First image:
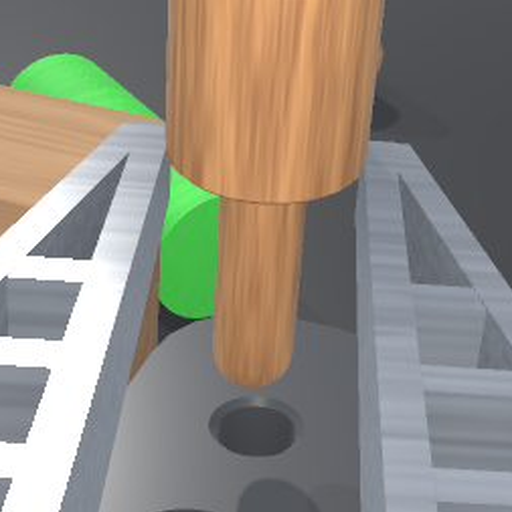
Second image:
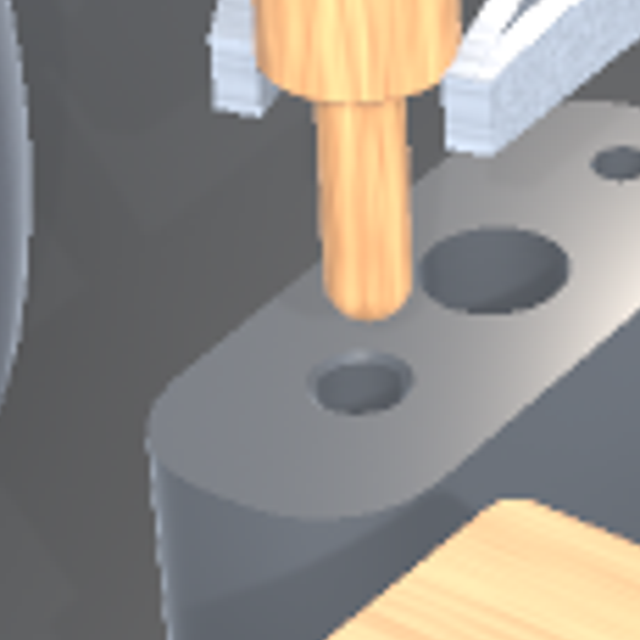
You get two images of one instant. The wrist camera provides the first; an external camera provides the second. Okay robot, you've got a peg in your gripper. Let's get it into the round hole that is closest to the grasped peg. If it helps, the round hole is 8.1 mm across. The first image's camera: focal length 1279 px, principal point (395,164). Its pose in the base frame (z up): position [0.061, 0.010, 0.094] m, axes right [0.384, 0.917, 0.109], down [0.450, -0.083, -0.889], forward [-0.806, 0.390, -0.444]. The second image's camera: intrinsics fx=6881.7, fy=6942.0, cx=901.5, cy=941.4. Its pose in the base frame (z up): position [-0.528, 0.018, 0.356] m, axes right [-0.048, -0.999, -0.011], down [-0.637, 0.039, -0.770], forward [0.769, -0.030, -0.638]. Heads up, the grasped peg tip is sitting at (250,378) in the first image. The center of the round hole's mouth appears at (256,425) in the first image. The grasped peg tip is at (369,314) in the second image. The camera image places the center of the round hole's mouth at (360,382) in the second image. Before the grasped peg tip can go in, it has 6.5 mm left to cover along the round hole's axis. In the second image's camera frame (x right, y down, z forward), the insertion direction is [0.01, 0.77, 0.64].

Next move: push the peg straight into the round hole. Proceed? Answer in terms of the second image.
Not yet. Tilt the peg's upper end 3° towards the camera, pivoting on its tip. Shift the peg 1.3 mm left and 0.6 mm towards the camera. Then slide it straight in.

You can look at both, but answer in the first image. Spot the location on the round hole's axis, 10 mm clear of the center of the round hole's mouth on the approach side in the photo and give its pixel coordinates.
(263,342)

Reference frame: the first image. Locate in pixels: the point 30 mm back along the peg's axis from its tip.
(269,104)

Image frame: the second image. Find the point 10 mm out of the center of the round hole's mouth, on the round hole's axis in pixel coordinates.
(352,285)

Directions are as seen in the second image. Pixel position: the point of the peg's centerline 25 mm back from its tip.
(358,57)

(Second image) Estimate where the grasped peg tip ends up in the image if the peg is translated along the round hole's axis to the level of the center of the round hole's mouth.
(374,377)

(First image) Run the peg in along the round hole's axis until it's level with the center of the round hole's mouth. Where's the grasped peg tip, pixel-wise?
(247,431)

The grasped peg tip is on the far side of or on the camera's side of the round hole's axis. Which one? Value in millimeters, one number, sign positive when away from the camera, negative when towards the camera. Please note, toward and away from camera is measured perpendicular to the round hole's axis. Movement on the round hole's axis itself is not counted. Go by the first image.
-1.1

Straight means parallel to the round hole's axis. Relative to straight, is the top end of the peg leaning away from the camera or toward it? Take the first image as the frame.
It leans 3 degrees toward the camera.

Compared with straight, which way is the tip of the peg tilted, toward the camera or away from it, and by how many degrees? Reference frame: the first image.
Away from the camera, 3°
